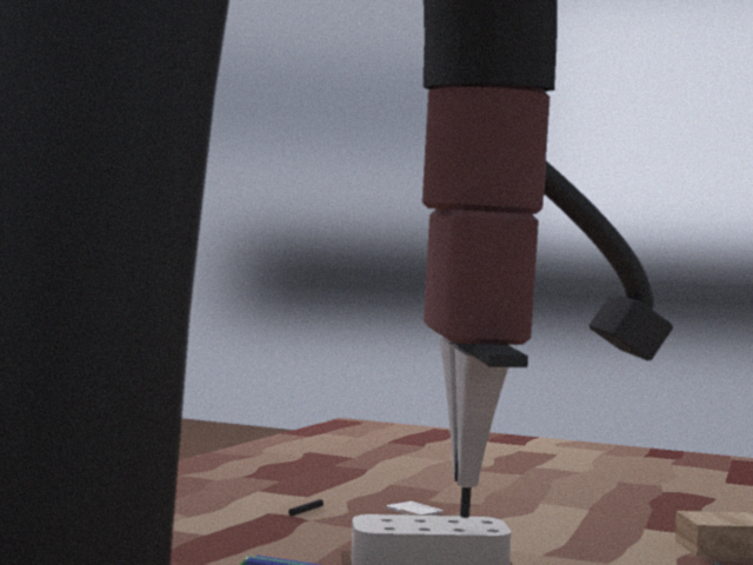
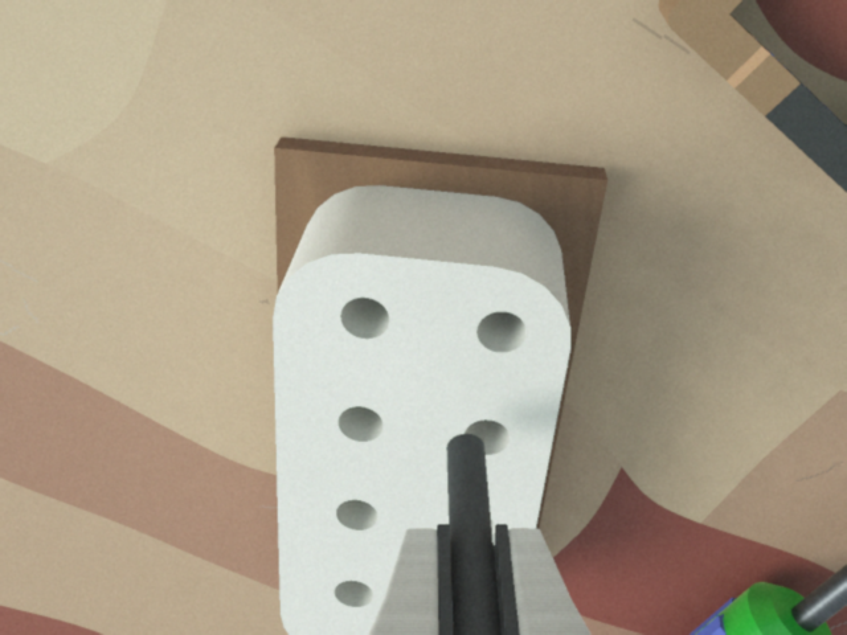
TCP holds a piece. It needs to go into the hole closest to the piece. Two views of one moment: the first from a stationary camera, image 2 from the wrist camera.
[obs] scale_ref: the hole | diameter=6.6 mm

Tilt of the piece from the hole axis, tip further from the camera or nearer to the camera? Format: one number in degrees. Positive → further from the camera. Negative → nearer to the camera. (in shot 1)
4
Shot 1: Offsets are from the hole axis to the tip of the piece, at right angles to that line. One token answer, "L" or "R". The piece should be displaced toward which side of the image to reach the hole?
L
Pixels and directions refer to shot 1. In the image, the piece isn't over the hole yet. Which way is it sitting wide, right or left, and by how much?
Right, 2.8 mm
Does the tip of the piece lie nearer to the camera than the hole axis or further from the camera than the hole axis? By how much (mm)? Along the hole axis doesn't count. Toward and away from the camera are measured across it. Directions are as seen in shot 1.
Further, 3.7 mm
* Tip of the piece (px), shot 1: (464, 517)
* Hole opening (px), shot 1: (458, 530)
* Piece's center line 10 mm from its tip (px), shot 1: (465, 498)
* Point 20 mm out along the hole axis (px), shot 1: (460, 491)
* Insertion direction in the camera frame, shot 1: [-0.04, 1.00, 0.00]
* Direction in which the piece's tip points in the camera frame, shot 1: [-0.05, 1.00, 0.08]
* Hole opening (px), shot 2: (486, 437)
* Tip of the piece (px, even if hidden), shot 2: (465, 445)
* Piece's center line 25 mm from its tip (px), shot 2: (474, 594)
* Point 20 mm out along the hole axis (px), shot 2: (483, 543)
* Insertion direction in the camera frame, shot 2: [0.08, -0.52, 0.85]
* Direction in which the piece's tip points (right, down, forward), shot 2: [0.00, -0.52, 0.85]
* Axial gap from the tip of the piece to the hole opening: 6.1 mm
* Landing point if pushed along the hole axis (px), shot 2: (467, 417)
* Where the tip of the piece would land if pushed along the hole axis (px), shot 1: (464, 528)
